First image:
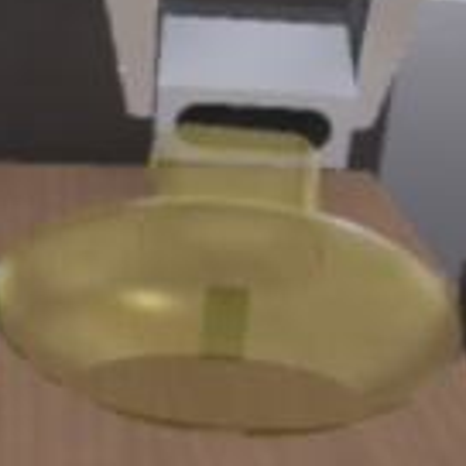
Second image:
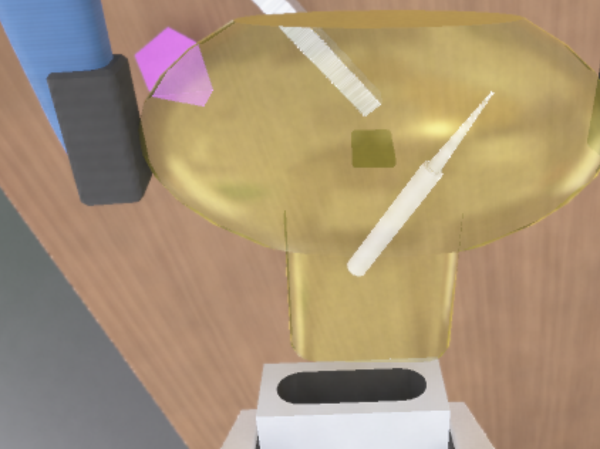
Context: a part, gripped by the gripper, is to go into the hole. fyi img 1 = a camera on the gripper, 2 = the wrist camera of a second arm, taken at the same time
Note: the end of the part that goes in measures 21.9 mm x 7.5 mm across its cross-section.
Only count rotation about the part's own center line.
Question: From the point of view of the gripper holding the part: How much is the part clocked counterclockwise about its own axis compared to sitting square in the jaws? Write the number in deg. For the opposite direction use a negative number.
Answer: -5.1
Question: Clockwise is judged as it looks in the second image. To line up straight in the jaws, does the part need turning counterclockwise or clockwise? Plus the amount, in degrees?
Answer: 5.1° counterclockwise
